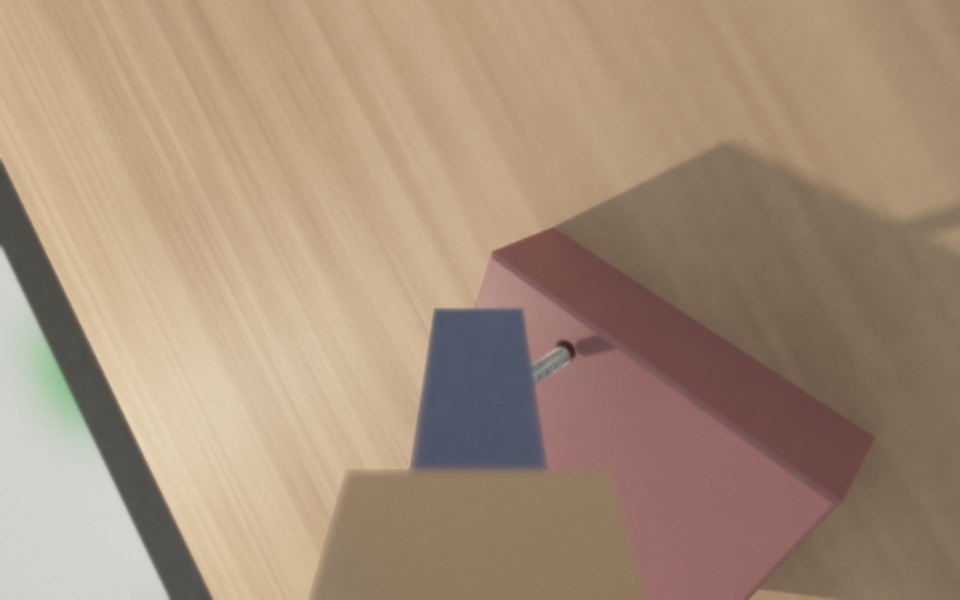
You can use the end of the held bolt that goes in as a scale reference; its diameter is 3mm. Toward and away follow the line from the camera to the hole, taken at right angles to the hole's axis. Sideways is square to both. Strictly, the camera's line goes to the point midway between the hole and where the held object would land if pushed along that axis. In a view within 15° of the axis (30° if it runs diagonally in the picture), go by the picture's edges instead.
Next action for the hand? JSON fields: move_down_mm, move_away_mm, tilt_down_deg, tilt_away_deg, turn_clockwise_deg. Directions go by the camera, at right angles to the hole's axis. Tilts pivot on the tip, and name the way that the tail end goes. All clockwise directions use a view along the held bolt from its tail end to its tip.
{"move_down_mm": -0.4, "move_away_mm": 0.4, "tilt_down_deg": 0, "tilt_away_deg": 0, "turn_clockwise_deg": 0}
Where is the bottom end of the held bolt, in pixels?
[563, 355]
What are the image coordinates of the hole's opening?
[565, 350]
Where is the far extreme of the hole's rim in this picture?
[559, 355]
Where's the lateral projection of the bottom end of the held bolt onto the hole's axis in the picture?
[560, 354]
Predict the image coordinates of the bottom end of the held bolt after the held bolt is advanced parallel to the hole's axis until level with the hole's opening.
[568, 351]
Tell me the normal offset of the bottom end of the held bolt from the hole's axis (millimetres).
0.5 mm
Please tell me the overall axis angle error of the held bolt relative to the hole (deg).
0.0°
